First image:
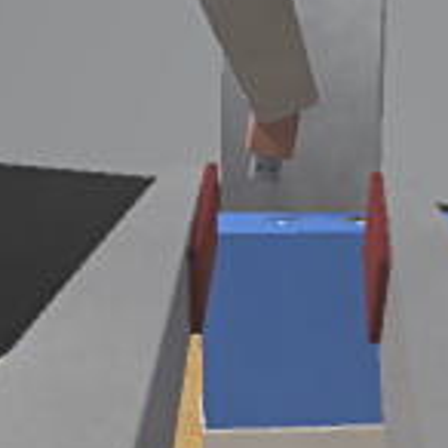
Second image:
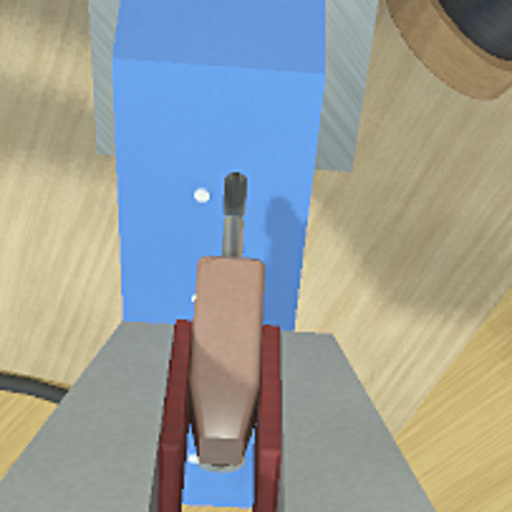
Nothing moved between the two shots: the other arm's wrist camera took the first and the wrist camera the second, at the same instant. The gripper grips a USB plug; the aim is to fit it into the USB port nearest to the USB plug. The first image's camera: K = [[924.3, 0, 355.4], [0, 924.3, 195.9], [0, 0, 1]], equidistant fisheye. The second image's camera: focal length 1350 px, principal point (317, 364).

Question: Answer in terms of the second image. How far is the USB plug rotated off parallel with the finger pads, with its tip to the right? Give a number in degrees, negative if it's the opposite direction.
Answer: 0
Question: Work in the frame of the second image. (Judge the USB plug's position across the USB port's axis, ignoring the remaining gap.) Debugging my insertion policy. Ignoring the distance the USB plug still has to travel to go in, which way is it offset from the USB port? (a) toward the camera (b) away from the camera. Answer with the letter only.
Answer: a
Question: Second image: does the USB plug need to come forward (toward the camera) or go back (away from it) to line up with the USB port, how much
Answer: back, 4.9 mm
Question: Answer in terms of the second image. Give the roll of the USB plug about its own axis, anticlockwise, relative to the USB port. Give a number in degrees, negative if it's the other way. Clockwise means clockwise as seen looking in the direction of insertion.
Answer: 0
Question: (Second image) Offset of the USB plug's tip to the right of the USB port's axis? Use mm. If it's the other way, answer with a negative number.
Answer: 0.0
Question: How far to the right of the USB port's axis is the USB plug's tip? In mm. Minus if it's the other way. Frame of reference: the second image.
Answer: 0.0
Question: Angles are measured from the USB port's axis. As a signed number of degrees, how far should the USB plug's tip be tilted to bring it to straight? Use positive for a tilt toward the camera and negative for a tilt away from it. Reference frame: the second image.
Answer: -10°
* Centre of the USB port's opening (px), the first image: (281, 220)
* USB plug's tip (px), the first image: (263, 180)
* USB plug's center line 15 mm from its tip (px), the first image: (273, 125)
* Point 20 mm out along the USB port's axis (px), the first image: (282, 145)
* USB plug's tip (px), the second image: (233, 232)
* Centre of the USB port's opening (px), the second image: (235, 196)
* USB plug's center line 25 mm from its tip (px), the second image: (222, 419)
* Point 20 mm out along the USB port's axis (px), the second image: (228, 317)
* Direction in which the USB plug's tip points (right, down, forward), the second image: [0.02, -0.89, 0.45]
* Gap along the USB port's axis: 10.7 mm
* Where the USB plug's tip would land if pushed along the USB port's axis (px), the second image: (236, 169)
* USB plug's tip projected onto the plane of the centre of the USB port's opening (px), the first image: (262, 220)
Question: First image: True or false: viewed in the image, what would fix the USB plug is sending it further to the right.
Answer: True
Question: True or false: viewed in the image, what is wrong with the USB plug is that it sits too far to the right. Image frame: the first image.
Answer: False
